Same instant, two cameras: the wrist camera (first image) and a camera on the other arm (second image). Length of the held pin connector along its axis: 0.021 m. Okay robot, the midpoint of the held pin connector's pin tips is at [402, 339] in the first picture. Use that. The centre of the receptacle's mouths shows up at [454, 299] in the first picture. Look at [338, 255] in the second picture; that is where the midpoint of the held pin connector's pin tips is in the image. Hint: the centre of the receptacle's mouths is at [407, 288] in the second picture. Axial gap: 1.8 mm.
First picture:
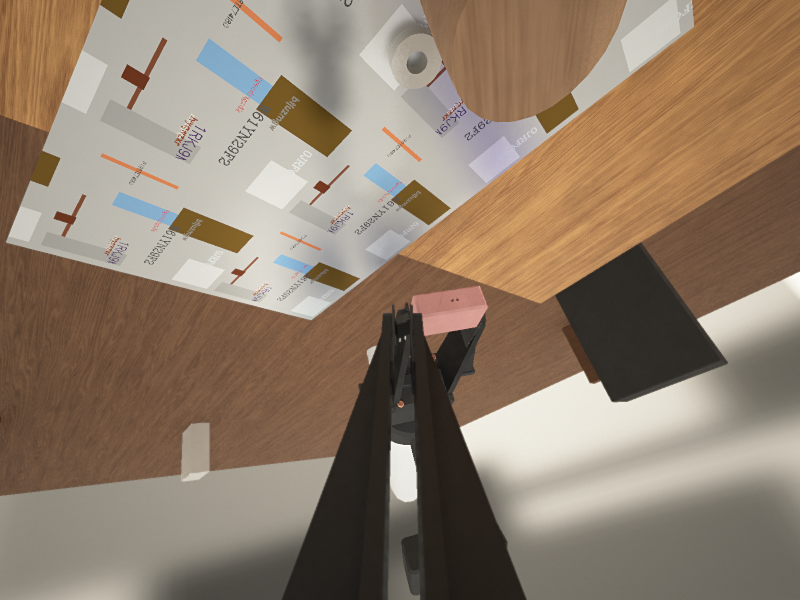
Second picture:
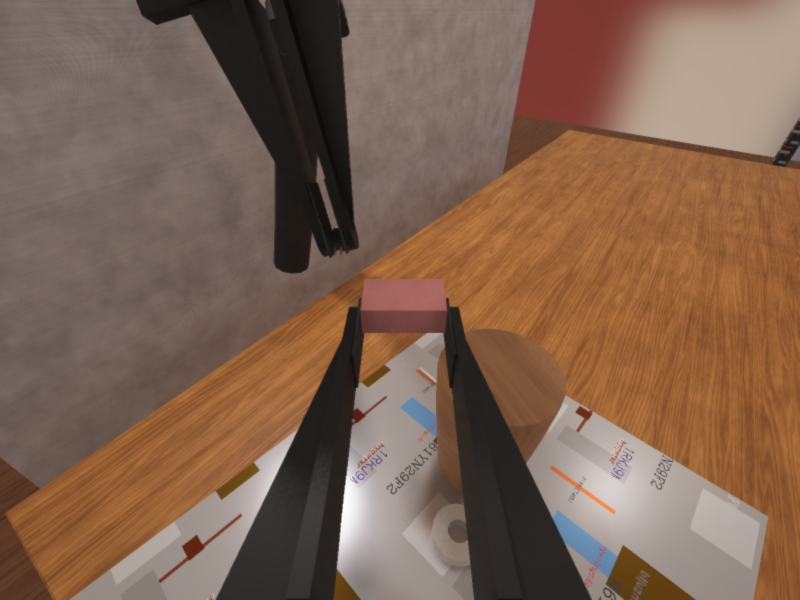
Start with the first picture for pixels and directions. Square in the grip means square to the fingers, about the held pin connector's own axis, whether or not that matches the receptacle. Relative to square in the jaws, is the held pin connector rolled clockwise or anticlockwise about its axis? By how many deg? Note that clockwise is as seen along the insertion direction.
Can't tell exactly from this view: somewhere between 19.0 degrees anticlockwise and 55.0 degrees anticlockwise. I'd look again from closer, or from another side.
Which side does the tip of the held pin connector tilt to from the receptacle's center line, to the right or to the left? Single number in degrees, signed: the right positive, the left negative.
4.9
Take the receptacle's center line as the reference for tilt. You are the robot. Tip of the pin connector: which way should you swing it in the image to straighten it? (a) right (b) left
b
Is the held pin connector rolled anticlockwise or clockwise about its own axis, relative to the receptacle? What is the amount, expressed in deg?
Can't tell exactly from this view: somewhere between 14.0 degrees clockwise and 21.0 degrees anticlockwise. I'd look again from closer, or from another side.
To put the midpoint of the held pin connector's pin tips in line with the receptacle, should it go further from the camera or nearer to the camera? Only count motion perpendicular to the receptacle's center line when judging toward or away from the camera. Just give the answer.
Further
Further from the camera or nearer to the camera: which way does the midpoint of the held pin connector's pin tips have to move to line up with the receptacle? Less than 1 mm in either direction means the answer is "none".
Further
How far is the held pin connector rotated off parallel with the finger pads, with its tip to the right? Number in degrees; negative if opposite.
0.0
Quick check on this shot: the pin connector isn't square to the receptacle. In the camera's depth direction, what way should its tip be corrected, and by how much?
Toward the camera, 3.0°
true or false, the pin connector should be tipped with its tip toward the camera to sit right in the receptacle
true
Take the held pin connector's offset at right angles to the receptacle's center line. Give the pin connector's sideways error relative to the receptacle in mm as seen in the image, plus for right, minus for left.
-17.2 mm
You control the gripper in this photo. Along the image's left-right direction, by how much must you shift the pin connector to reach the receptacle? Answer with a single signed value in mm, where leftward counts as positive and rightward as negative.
-17.2 mm
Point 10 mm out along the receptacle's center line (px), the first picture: [459, 288]
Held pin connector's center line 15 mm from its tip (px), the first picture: [402, 324]
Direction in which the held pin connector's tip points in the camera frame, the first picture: [0.00, 0.48, 0.88]
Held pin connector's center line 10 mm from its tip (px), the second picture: [338, 243]
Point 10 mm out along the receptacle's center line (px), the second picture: [407, 275]
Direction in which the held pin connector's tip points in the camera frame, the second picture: [0.10, 0.65, -0.76]
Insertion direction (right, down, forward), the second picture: [0.00, 0.65, -0.76]
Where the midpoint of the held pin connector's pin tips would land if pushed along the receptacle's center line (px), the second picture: [337, 257]
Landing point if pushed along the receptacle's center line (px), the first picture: [402, 341]
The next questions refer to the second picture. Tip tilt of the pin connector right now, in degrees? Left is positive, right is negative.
-5.6°
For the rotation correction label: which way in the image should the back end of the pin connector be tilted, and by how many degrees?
Right, 5.6°
